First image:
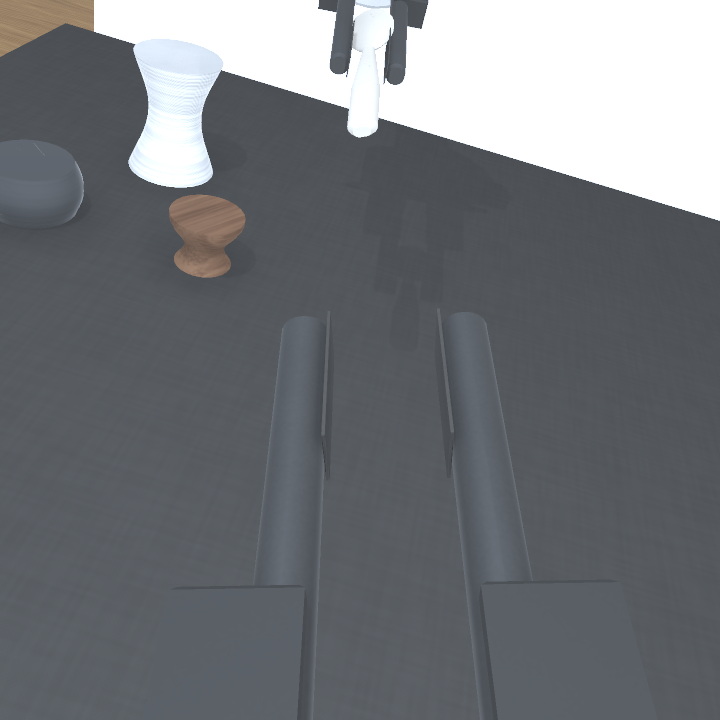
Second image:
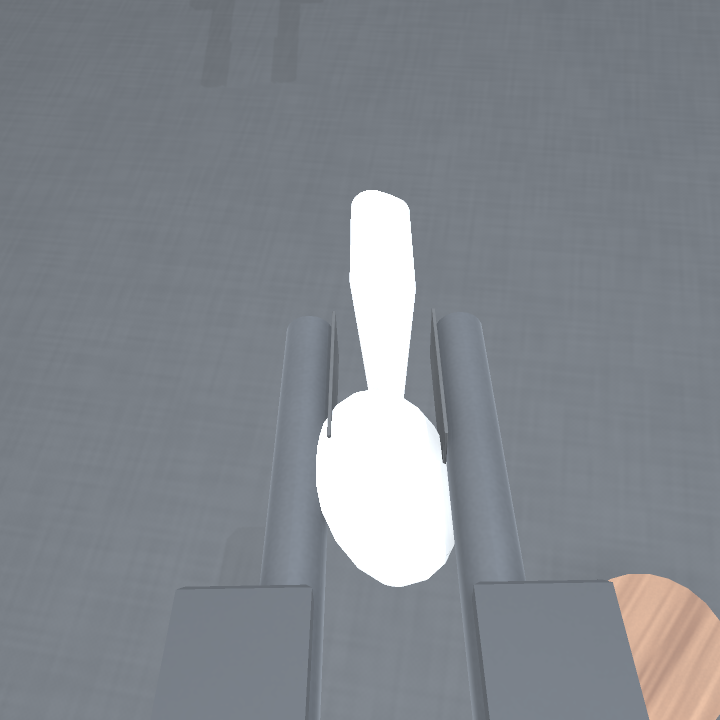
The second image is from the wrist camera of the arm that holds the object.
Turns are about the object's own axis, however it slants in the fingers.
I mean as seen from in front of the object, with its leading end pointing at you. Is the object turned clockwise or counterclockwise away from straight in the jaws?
counterclockwise
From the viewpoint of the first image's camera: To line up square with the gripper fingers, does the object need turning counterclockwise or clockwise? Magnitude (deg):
22° clockwise
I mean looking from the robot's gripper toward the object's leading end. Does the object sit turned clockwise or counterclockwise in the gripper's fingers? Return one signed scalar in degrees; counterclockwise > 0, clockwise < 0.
-22
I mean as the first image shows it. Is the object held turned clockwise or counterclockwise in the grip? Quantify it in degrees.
22° counterclockwise
